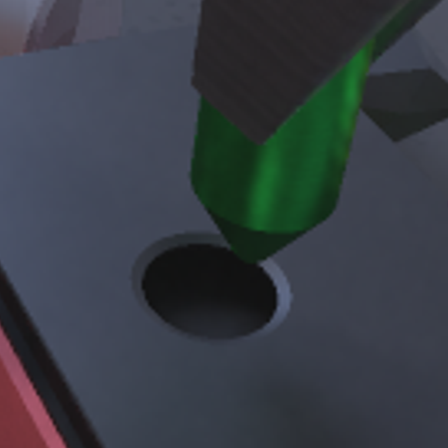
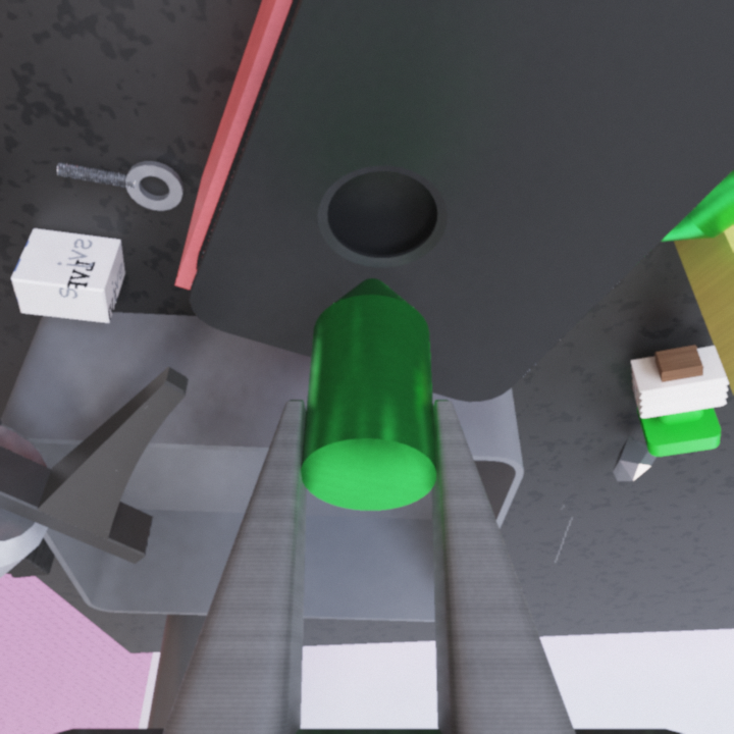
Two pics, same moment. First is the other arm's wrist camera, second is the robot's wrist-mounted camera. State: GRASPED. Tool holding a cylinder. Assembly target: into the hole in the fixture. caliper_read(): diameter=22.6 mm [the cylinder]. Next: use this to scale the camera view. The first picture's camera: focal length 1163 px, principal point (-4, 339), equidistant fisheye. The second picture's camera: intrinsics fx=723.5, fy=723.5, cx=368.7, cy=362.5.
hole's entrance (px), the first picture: (211, 285)
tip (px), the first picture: (251, 251)
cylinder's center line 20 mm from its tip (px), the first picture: (271, 148)
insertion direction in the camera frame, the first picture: [-0.02, 0.69, 0.72]
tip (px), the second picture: (372, 288)
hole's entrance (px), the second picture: (382, 220)
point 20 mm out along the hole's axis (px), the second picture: (382, 287)
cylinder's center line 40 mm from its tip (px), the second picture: (368, 450)
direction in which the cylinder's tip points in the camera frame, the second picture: [0.02, -0.76, 0.65]
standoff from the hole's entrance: 13.3 mm
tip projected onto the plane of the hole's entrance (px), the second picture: (372, 244)
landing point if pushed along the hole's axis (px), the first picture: (237, 312)

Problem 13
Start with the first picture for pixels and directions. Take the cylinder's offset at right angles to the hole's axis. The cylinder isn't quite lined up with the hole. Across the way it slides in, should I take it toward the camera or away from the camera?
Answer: away

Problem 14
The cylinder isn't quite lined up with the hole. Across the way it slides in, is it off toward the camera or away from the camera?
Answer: toward

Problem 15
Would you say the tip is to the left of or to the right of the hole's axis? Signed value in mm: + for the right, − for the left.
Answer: 5.1
